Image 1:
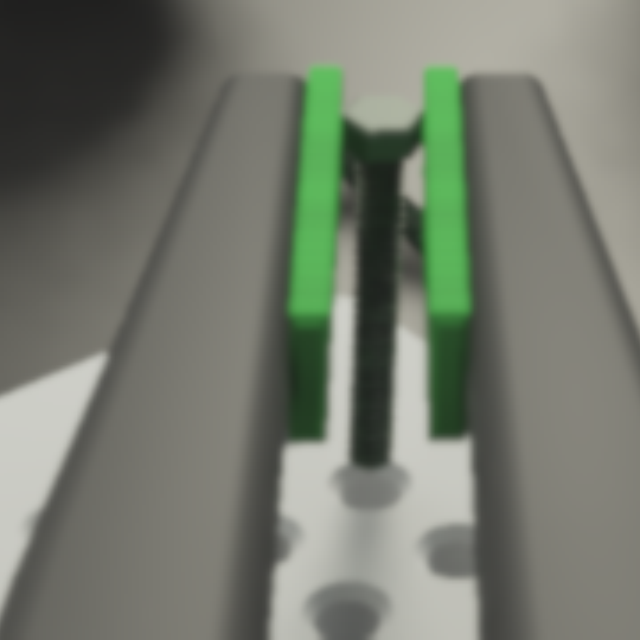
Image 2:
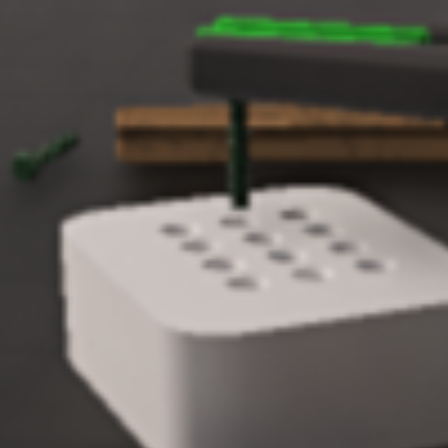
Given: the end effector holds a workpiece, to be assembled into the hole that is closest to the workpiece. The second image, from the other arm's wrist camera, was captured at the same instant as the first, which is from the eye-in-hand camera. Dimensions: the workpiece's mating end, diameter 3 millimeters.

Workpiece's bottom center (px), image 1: [370, 457]
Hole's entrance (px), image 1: [370, 483]
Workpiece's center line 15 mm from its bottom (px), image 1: [378, 231]
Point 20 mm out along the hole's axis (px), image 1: [374, 181]
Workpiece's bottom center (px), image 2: [240, 208]
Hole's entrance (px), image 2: [239, 221]
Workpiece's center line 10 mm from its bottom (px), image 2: [239, 133]
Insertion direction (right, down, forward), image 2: [0.00, 0.93, 0.37]
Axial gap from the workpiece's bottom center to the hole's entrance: 2 mm
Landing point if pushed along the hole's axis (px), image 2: [240, 221]
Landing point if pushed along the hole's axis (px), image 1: [369, 486]

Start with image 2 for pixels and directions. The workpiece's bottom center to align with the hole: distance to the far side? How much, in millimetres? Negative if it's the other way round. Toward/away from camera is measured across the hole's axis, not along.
0
